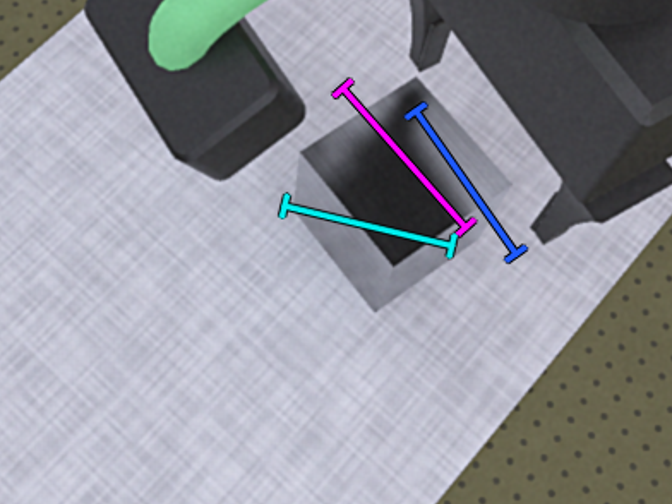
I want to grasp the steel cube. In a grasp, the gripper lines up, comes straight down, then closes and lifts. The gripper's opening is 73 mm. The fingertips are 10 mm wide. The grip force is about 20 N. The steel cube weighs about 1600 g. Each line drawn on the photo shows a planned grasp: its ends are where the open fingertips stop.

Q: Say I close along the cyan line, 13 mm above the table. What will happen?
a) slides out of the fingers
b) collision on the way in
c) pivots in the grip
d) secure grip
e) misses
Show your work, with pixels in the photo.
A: Open fingertips: (284, 206) and (452, 245)
Way in: a finger hits the steel cube at (477, 193).
Answer: b
